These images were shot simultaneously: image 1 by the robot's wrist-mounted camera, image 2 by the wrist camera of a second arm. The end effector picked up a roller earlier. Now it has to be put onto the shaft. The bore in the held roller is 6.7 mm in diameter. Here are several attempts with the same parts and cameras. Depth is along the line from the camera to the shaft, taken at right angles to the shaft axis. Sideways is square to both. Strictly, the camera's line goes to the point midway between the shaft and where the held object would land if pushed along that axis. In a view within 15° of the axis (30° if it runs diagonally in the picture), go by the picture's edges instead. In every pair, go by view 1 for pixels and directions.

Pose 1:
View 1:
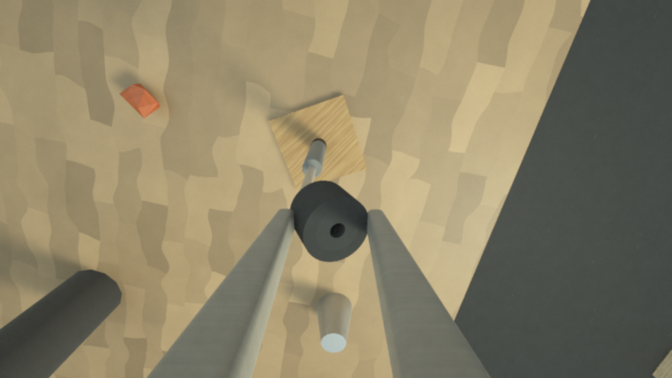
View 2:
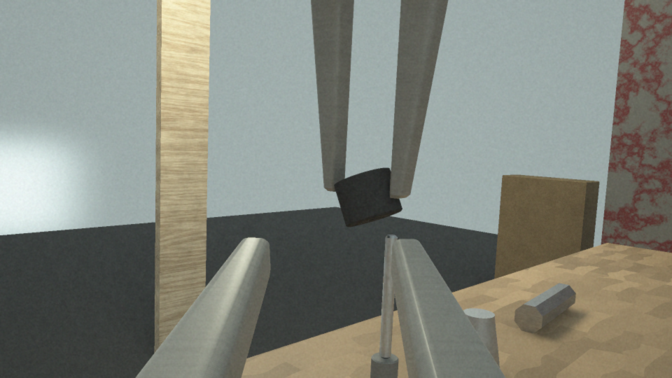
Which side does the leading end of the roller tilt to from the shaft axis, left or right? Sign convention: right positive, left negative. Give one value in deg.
-23

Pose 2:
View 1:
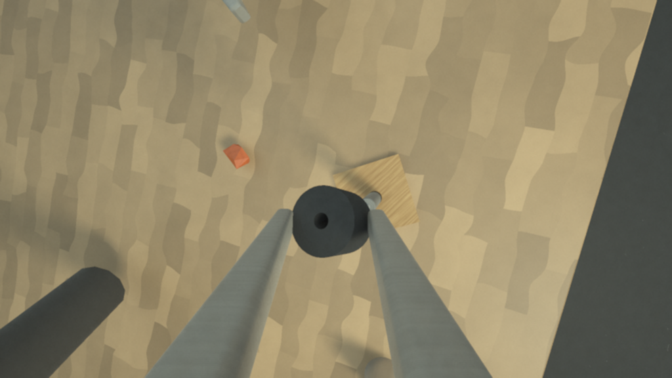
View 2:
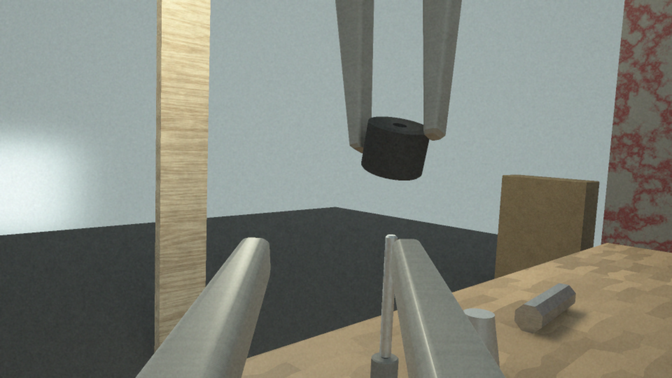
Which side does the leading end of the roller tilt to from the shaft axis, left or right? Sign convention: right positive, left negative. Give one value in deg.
13

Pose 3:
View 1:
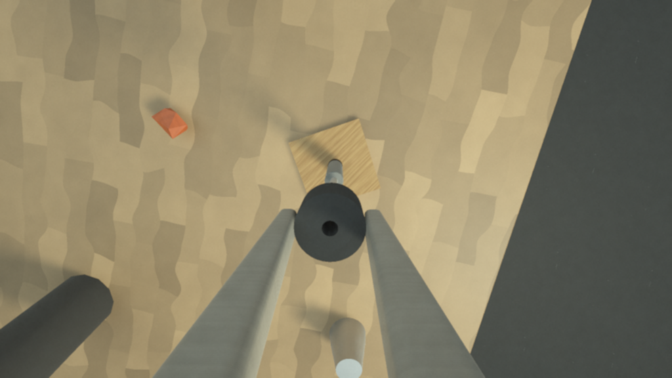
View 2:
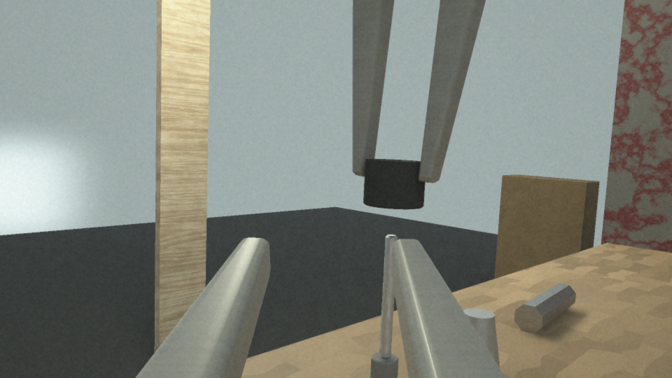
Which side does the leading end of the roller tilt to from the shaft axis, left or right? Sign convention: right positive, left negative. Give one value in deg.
0

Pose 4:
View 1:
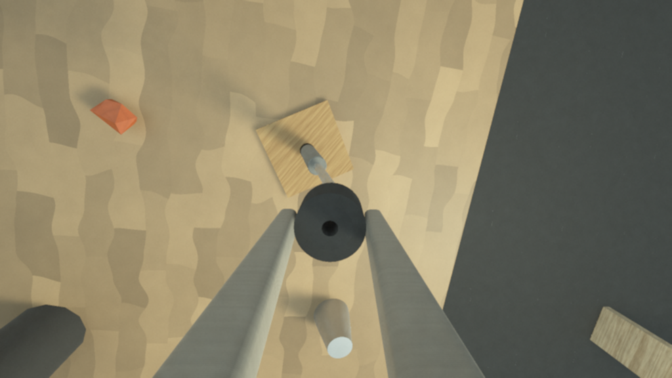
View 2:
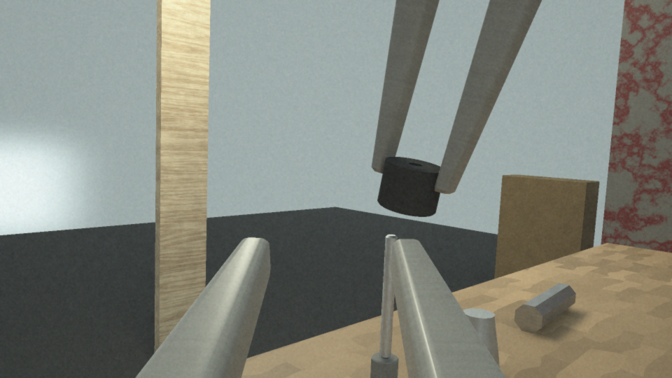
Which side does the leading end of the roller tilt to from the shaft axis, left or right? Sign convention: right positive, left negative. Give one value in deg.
9

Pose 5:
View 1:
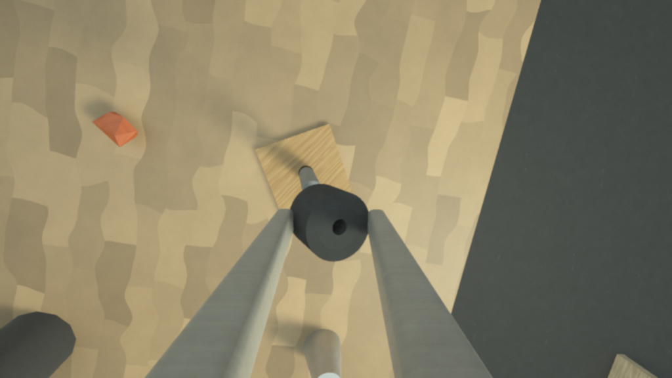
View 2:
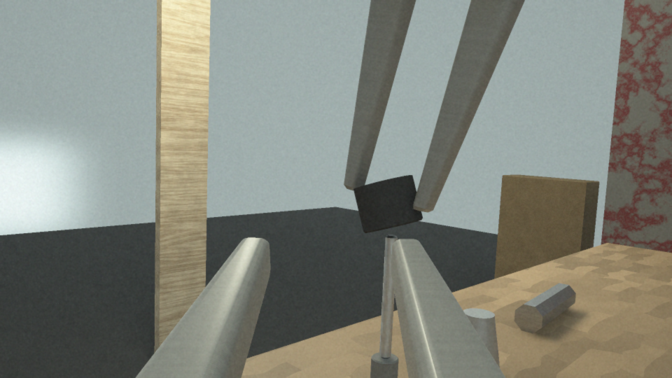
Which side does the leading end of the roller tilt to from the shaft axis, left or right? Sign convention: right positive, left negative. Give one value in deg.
-18
